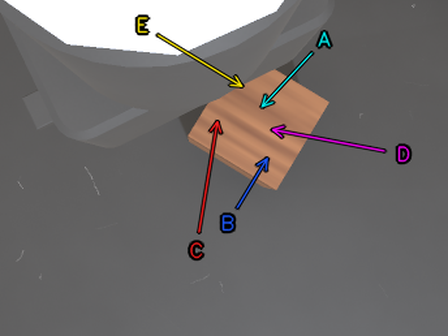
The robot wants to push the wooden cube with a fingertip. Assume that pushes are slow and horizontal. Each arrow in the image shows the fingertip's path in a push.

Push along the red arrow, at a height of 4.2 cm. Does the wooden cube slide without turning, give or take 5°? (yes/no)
no
